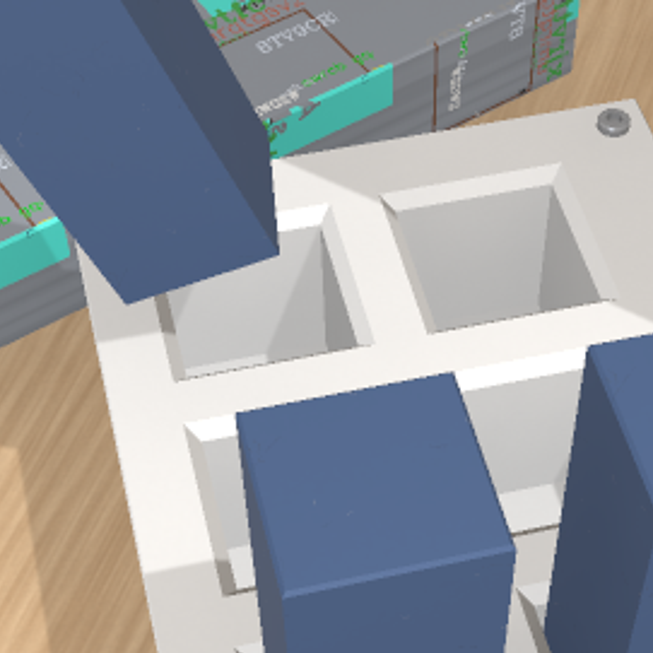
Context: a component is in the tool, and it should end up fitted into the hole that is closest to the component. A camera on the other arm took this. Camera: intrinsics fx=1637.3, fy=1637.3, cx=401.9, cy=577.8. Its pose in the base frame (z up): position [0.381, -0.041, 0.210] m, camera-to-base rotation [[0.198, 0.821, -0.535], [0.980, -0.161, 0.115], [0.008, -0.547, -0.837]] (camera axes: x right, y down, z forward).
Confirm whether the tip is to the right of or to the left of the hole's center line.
Left
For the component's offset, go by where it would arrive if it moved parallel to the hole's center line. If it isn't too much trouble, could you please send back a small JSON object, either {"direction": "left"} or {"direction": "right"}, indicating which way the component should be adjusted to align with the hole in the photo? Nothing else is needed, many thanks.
{"direction": "right"}
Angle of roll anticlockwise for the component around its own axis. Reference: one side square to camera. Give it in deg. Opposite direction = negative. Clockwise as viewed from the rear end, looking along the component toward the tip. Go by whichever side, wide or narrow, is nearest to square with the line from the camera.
-22
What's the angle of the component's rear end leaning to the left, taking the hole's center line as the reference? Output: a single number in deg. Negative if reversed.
20
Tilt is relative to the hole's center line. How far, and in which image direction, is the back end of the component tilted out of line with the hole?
20° to the left
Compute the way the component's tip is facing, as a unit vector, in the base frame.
[0.00, 0.34, -0.94]
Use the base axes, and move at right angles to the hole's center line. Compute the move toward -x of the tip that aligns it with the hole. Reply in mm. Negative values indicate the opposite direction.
0.1
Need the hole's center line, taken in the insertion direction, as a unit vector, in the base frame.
[0.00, 0.00, -1.00]
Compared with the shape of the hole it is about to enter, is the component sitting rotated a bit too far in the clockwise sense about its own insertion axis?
Yes
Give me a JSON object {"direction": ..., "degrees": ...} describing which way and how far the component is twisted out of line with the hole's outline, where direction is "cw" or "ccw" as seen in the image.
{"direction": "cw", "degrees": 8}
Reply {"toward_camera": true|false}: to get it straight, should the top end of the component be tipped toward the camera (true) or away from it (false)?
{"toward_camera": false}
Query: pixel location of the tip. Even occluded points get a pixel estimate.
(199, 220)
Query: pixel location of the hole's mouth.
(254, 288)
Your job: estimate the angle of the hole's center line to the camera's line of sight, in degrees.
43
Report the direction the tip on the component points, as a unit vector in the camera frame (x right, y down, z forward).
[0.33, 0.46, 0.83]
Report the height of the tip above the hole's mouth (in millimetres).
14.6
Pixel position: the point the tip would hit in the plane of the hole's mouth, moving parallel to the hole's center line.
(209, 295)
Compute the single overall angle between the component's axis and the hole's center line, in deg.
20
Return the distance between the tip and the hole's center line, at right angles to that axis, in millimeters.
6.5
